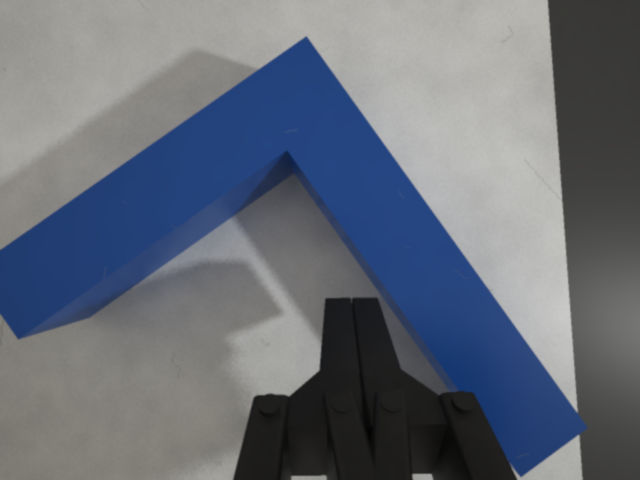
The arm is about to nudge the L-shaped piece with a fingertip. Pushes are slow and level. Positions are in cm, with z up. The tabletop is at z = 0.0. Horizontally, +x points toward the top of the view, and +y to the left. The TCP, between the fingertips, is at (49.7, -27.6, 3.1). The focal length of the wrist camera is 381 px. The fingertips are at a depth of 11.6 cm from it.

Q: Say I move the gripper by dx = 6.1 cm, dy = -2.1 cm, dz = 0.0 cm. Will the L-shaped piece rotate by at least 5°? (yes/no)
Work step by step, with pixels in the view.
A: The push goes from (350, 322) to (418, 124).
In the view, it goes mostly up.
The center of mass is at (301, 238).
The push's line passes right of the center of mass.
Pushing up, right of the center of mass, turns it counterclockwise.
Answer: yes

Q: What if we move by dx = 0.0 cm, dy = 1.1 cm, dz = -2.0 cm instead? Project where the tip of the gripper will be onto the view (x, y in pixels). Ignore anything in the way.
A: (314, 311)

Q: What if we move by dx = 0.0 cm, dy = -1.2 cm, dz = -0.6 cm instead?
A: (385, 319)
